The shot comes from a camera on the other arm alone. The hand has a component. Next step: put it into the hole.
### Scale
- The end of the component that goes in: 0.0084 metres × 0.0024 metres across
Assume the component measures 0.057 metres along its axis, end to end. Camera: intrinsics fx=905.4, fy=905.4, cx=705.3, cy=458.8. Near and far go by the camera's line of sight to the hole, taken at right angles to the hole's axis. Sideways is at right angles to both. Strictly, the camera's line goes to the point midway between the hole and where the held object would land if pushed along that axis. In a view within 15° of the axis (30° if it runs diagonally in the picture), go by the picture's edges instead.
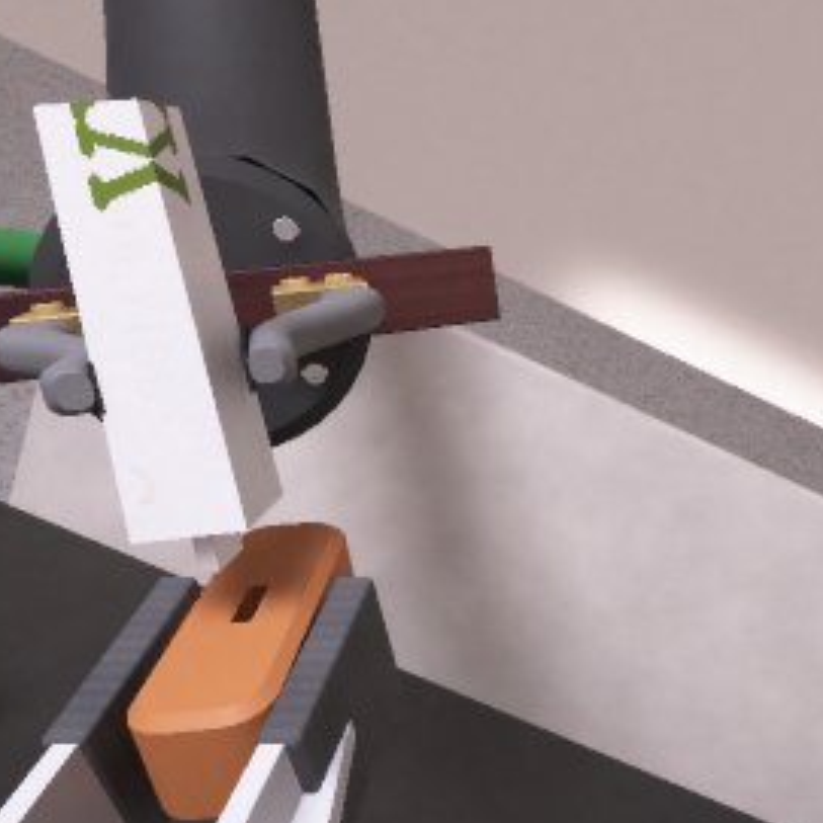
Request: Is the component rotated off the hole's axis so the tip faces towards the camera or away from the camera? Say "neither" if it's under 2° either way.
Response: towards
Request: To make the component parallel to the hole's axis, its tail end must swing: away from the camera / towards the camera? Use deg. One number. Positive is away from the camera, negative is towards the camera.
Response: -11
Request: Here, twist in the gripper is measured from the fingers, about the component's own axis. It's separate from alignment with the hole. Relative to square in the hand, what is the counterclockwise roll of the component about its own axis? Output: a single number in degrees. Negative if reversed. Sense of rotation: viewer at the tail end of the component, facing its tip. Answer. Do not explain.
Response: -18
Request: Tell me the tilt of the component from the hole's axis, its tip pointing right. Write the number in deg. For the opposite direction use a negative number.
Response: -3
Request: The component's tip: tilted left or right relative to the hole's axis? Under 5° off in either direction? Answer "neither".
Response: neither
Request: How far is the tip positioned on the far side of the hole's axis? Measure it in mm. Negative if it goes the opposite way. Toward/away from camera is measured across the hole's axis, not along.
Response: -1.6
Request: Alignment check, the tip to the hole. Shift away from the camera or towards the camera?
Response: away
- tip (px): (222, 561)
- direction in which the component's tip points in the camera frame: [0.07, 0.95, 0.29]
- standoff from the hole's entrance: 8.5 mm
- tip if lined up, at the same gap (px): (234, 551)
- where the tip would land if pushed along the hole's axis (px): (238, 612)
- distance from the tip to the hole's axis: 2.4 mm
